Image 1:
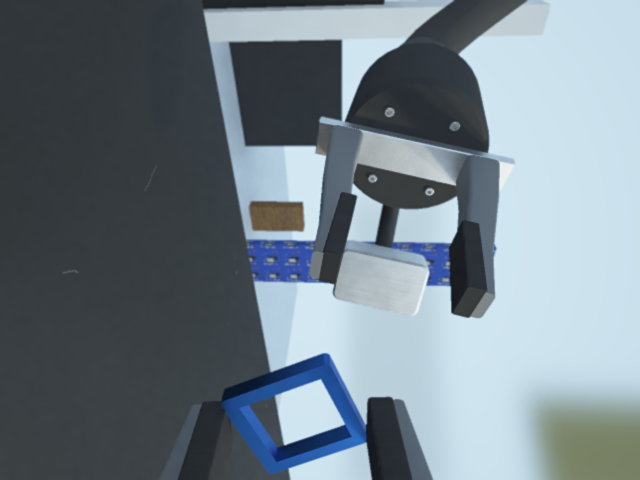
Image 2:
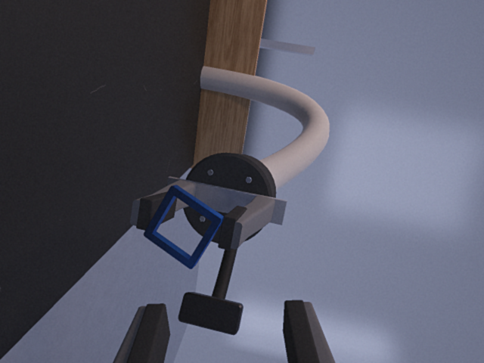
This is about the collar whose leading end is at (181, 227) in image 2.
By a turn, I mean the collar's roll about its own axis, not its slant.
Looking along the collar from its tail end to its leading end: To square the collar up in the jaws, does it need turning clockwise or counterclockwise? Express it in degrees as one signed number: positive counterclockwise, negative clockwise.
-21
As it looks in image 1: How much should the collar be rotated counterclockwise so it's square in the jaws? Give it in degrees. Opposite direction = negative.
-21
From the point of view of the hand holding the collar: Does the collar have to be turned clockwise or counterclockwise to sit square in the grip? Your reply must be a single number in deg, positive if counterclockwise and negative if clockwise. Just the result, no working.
-21
